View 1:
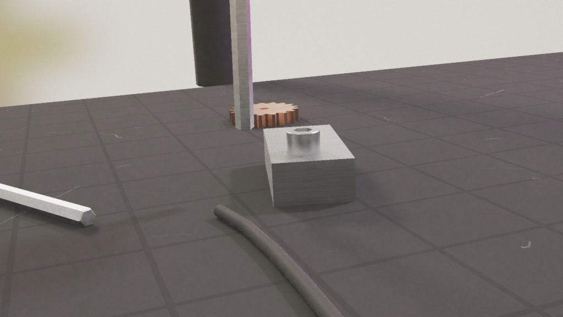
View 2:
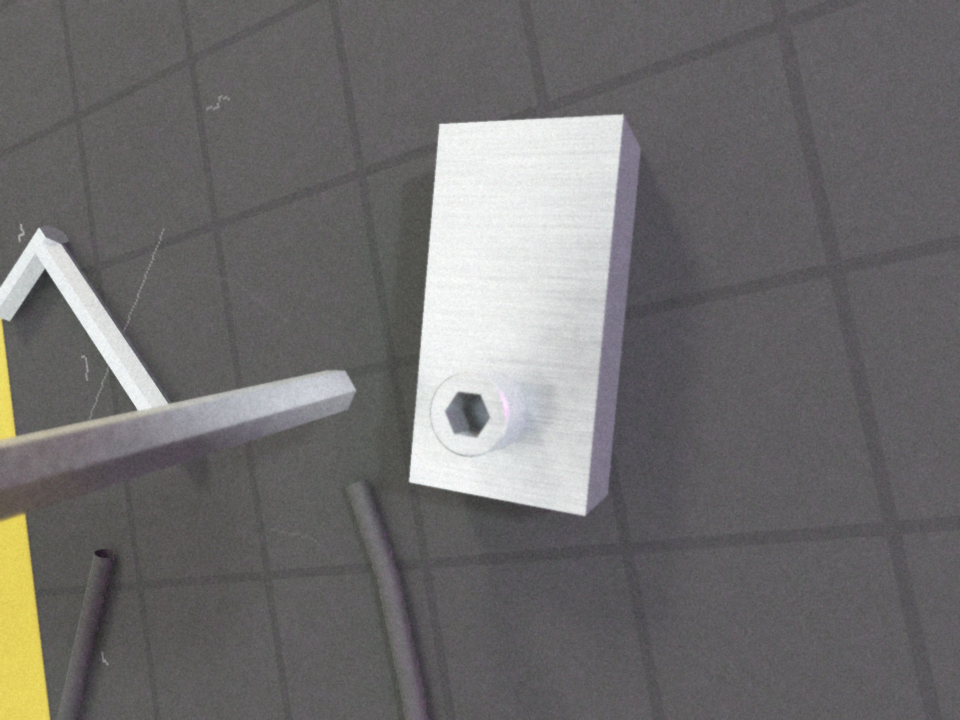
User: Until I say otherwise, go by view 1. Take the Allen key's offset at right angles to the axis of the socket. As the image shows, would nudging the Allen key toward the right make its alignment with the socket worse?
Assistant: No

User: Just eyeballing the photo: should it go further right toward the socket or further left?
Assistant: It should go further right.

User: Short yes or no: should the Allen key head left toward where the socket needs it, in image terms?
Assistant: No

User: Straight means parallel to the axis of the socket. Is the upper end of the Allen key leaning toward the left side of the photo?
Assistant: No

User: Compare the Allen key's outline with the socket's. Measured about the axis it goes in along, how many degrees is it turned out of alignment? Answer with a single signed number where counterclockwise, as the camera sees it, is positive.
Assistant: +5 degrees

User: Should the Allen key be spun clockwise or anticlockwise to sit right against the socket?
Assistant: clockwise

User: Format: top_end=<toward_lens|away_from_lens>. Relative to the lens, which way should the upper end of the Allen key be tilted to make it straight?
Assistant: top_end=away_from_lens
